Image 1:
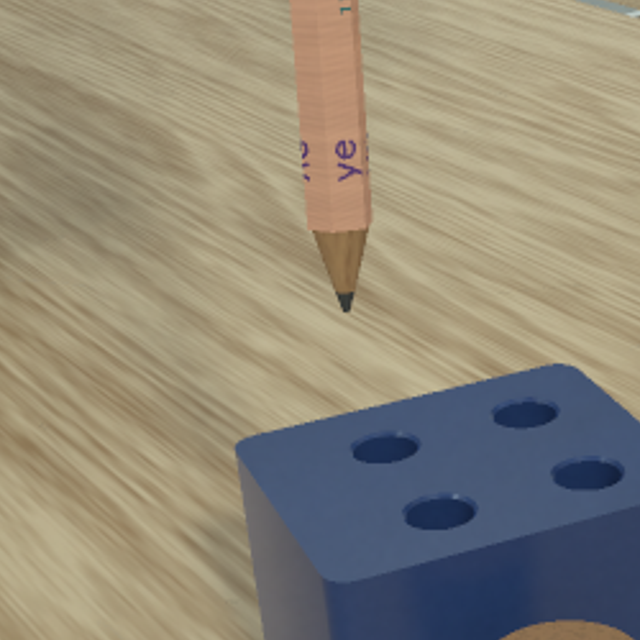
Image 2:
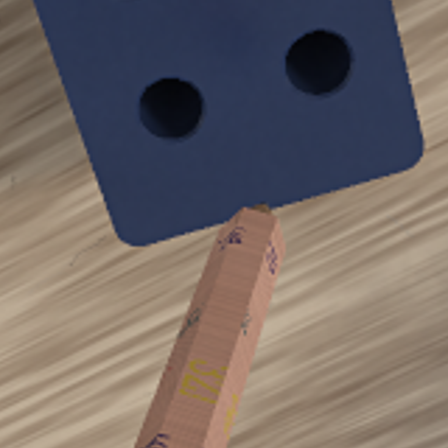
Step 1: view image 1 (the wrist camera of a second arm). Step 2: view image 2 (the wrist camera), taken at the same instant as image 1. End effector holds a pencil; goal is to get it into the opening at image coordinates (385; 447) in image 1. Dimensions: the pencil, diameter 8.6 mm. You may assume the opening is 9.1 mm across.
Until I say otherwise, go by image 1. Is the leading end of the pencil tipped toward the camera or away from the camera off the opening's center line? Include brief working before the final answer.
If it were straight, the pencil would be seen about 68° from end-on
It's seen about 77° from end-on
Its back end leans 77 - 68 = 9° away from the camera, so its leading end points toward the camera
So: toward
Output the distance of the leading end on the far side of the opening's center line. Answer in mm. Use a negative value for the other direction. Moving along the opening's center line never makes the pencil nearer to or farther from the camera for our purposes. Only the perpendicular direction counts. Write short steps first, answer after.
Image 1: leading end at (346, 312), opening at (385, 447)
Image 2: leading end at (264, 205), opening at (170, 110)
Let g be the gap along the axis, d the offset away from image 1's camera, and s the offset to the right in image 1
s ≈ -3.1 mm
In image 1 it looks 17.7 mm out along the axis: 0.9 g + 0.45 d = 17.7
In image 2 it looks 12.4 mm across the axis (right is positive): -1.0 d - 0.03 s = 12.4
Solving: g = 25.8 mm, d = -12.3 mm
So: -12.3
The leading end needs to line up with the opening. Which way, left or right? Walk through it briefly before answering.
Leading end at (346, 312), opening at (385, 447)
Gap along the axis ≈ 25.9 mm
Pushed straight in, it lands at (367, 490)
Its miss has a component of 22.3 px left
Scale that way ≈ 7.29 px/mm
Offset = 22.3 / 7.29 = 3.1 mm
So: right
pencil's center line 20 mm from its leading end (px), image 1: (335, 154)
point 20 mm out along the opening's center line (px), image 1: (370, 315)
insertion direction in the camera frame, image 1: [0.07, 0.87, 0.49]
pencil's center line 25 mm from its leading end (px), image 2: (236, 286)
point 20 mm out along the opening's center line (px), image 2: (169, 166)
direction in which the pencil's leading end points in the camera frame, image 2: [0.23, -0.54, 0.81]
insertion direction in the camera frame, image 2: [0.06, -0.58, 0.81]
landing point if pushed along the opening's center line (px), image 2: (257, 128)
